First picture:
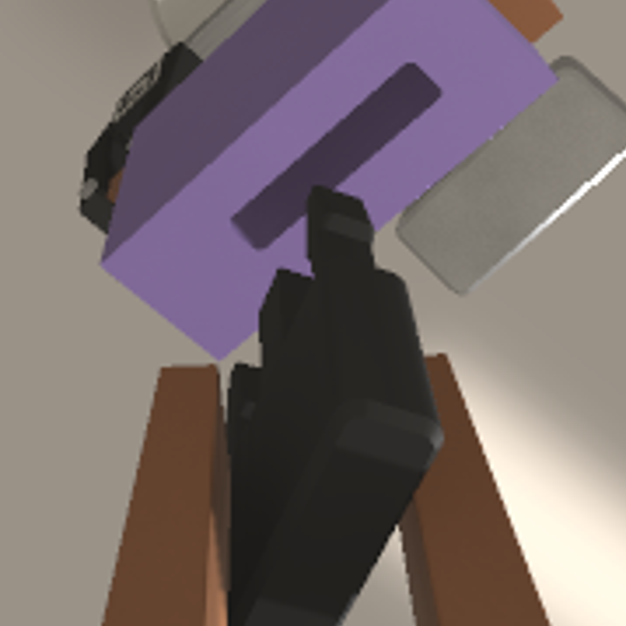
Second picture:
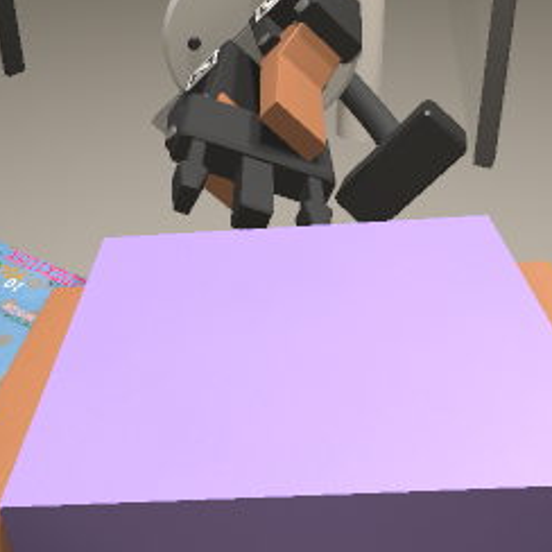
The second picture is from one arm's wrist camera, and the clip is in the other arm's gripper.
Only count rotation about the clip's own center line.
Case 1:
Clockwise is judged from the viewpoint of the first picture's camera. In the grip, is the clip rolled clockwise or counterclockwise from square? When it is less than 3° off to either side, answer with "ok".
Clockwise
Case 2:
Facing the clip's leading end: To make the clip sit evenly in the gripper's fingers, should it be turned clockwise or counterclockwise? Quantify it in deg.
24° clockwise
